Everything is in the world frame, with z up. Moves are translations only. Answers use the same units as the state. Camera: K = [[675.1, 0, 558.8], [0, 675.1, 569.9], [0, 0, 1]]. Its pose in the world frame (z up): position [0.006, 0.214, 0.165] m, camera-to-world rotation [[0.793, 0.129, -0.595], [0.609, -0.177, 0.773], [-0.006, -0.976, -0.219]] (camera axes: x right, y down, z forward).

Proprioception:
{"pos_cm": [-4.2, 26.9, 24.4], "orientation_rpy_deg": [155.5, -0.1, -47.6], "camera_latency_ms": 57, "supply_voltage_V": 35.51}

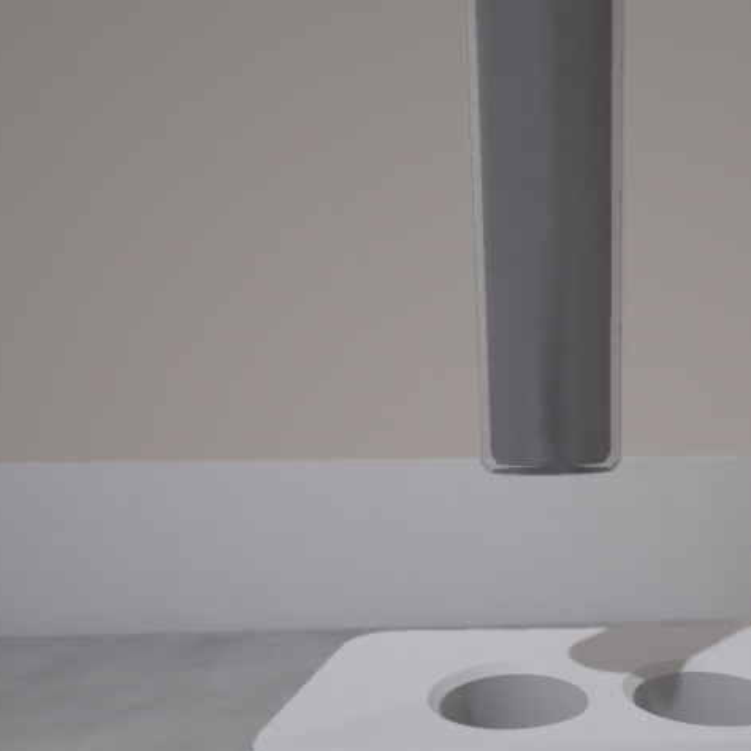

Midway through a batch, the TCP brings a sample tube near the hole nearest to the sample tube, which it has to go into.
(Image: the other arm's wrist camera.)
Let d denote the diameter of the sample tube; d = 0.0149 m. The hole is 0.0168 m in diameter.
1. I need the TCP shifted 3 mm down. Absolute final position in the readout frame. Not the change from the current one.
[-4.2, 26.9, 24.1]
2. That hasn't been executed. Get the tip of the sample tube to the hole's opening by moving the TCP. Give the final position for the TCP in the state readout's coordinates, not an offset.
[-4.5, 26.5, 21.9]
